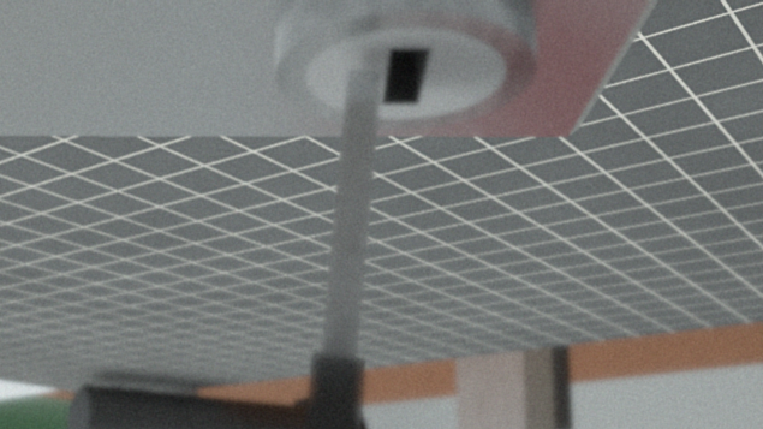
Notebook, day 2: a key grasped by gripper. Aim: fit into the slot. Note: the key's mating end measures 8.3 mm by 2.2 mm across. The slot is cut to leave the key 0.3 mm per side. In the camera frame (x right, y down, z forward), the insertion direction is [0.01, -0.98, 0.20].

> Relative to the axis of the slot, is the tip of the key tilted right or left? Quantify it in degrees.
Right, 6°
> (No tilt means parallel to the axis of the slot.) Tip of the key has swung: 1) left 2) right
2
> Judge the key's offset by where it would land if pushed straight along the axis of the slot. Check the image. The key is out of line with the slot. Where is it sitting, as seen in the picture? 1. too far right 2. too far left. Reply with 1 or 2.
2
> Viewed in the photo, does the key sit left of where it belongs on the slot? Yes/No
Yes
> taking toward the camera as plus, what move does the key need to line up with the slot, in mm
-3 mm
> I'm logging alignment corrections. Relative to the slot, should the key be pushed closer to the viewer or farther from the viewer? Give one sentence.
It should be pushed farther from the viewer.
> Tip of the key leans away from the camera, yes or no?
No
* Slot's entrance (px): [404, 77]
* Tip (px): [364, 76]
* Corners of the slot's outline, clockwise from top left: [389, 47], [431, 47], [418, 103], [381, 103]
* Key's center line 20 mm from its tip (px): [337, 364]
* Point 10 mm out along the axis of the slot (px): [406, 210]
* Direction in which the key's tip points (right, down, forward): [0.09, -0.99, 0.07]
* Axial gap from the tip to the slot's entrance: 1 mm
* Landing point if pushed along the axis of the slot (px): [364, 58]
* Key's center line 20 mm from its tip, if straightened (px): [365, 361]
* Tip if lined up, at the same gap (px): [405, 94]
